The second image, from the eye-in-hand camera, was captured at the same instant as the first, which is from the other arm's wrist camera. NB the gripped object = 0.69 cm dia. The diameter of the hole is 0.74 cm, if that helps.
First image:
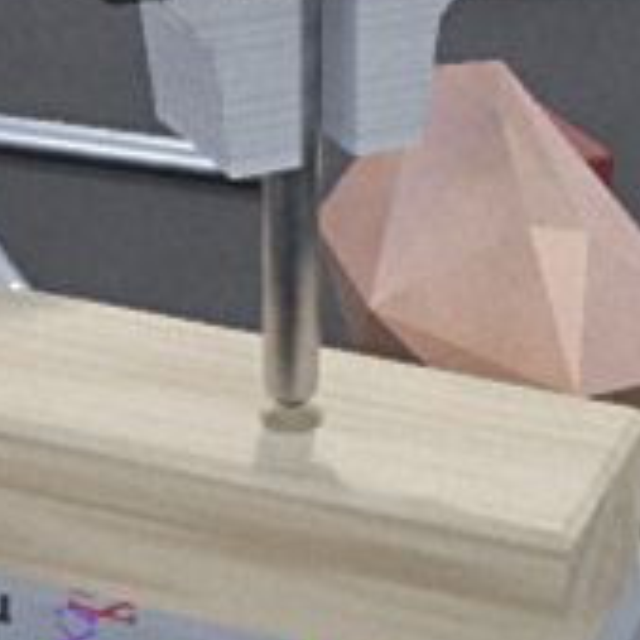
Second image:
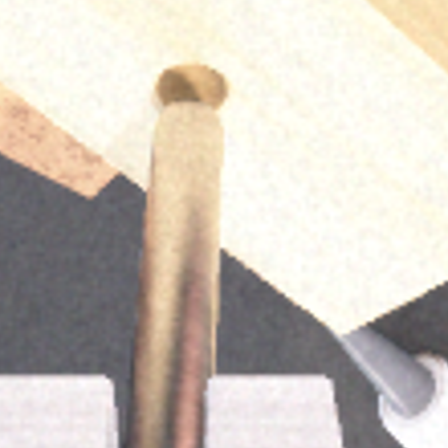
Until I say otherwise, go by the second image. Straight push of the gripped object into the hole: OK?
Yes. It's lined up and straight, so slide it straight in.
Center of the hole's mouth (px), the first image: (291, 417)
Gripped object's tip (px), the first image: (291, 404)
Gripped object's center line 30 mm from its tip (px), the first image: (292, 182)
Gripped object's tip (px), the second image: (190, 108)
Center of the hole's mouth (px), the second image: (191, 94)
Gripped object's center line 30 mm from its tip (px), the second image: (171, 394)
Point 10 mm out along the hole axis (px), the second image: (184, 176)
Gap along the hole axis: 1.8 mm
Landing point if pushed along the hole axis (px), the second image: (191, 94)
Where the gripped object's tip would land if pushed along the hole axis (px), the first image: (291, 417)
